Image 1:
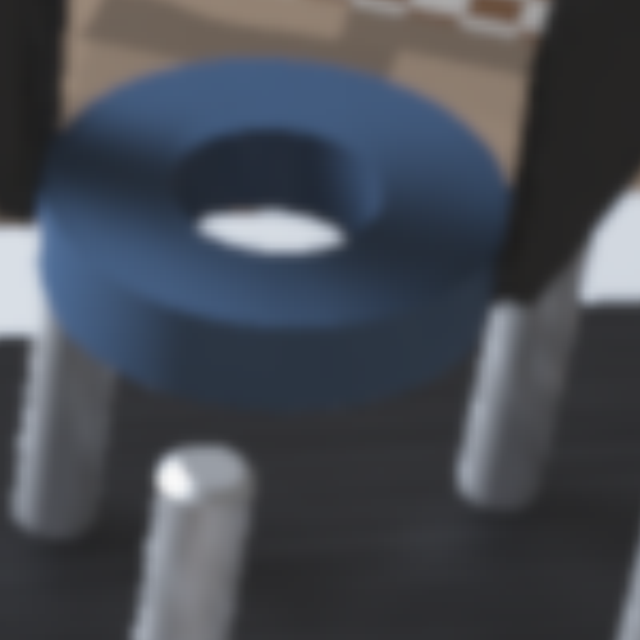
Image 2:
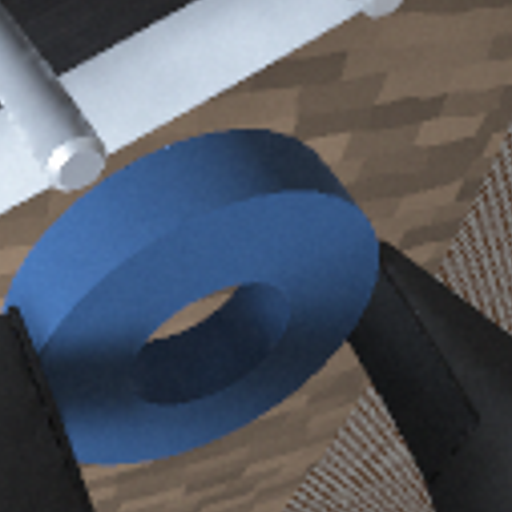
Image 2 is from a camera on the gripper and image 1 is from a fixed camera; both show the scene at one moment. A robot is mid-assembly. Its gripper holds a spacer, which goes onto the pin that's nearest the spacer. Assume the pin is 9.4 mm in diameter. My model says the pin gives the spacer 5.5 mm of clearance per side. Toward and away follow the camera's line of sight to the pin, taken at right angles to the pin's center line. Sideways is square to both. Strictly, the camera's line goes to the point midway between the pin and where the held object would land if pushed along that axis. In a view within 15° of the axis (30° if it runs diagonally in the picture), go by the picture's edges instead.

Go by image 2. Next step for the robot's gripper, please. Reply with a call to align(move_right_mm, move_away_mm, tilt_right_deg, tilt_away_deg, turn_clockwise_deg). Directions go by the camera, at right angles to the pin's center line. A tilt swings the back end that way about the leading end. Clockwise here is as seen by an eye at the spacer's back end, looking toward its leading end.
align(-2.9, 0.1, 2, 1, 0)
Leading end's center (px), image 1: (266, 273)
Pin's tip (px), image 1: (209, 467)
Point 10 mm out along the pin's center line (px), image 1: (222, 388)
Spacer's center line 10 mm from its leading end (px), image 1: (276, 188)
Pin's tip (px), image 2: (80, 169)
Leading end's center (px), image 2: (177, 282)
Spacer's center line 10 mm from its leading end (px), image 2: (211, 347)
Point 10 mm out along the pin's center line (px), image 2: (111, 219)
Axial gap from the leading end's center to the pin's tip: 23 mm
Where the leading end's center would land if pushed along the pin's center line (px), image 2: (97, 157)
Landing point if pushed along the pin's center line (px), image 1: (235, 462)
